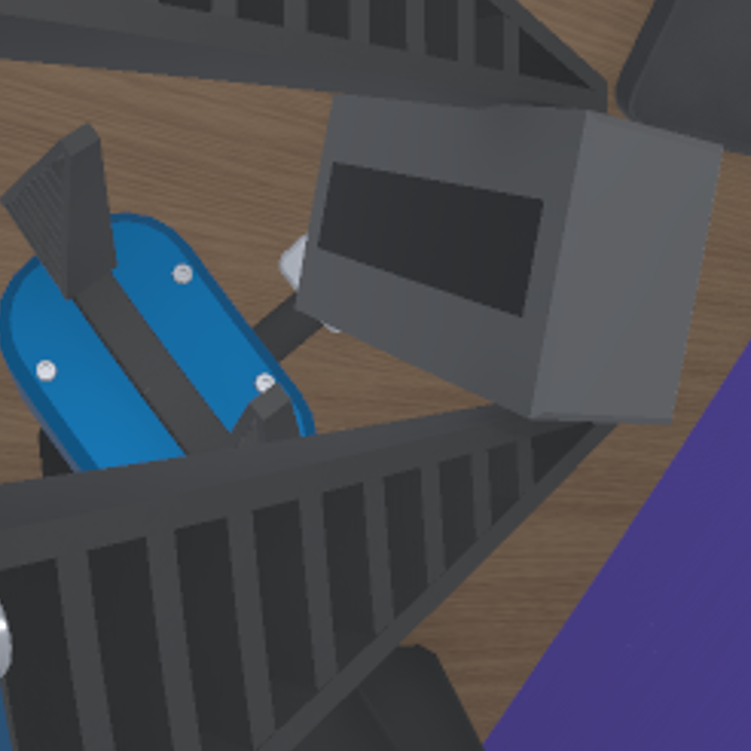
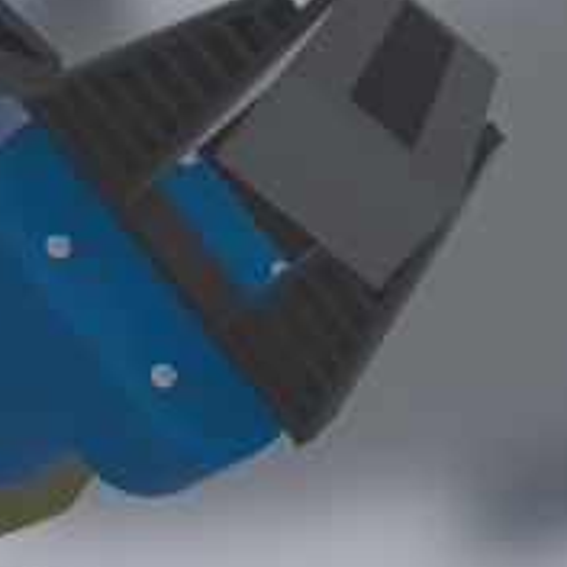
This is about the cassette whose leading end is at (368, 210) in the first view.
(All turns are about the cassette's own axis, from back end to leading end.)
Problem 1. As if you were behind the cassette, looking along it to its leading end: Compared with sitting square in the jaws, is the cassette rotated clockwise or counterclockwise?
Clockwise
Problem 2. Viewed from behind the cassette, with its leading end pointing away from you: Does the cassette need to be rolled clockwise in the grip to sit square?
No
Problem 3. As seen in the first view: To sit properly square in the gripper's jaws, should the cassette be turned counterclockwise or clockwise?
Counterclockwise
